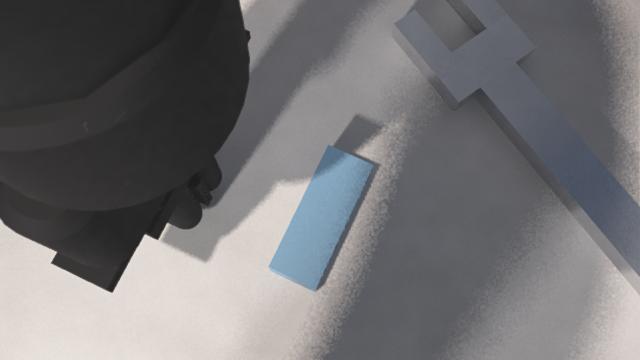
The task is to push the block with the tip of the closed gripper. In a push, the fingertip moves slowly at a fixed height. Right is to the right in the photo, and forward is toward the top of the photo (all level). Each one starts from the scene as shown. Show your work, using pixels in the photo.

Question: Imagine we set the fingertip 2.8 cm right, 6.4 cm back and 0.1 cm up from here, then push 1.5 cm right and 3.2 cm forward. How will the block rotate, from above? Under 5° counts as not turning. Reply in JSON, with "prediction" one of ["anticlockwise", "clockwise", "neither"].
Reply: Center of mass: (321, 218)
Path: (255, 355) to (295, 272)
The line of the push goes through the center of mass.
That leaves almost no lever to turn it.
Answer: {"prediction": "neither"}

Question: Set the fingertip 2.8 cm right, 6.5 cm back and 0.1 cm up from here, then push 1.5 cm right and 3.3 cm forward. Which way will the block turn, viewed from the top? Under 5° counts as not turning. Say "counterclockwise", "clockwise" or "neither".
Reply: Center of mass: (321, 218)
Path: (254, 358) to (295, 272)
The line of the push goes through the center of mass.
That leaves almost no lever to turn it.
Answer: neither

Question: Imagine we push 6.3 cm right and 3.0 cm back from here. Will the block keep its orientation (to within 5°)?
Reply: Center of mass: (321, 218)
Path: (189, 192) to (346, 265)
Looking along the push, its line passes 1.3 cm right of the center of mass.
Pushing on the right turns it counterclockwise.
Answer: No

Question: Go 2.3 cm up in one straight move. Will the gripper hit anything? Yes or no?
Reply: Path of the gripper's tip: (189, 192) to (178, 177)
Height above the table: 0.6 cm to 3.0 cm
Nothing is in the way.
Answer: No

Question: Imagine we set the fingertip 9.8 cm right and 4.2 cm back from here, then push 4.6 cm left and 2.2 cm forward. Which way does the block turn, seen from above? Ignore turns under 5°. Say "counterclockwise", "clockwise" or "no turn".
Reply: Center of mass: (321, 218)
Path: (436, 297) to (318, 242)
Looking along the push, its line passes 1.0 cm left of the center of mass.
Pushing on the left turns it clockwise.
Answer: clockwise

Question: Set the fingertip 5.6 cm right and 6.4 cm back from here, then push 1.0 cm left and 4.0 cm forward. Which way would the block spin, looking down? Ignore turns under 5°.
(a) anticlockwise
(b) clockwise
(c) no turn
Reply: Center of mass: (321, 218)
Path: (328, 354) to (303, 250)
Looking along the push, its line passes 1.0 cm left of the center of mass.
Pushing on the left turns it clockwise.
Answer: b

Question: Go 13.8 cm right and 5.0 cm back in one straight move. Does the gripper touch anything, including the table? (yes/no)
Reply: Path of the gripper's tip: (189, 192) to (539, 318)
Height above the table: 0.6 cm to 0.6 cm
After 3.4 cm, a finger hits the block at (291, 226).
Answer: yes

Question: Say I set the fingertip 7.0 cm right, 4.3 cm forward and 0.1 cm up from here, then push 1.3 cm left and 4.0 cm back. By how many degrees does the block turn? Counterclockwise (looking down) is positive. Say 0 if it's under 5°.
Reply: Center of mass: (321, 218)
Path: (362, 92) to (331, 185)
The line of the push goes through the center of mass.
That leaves almost no lever to turn it.
Answer: 0
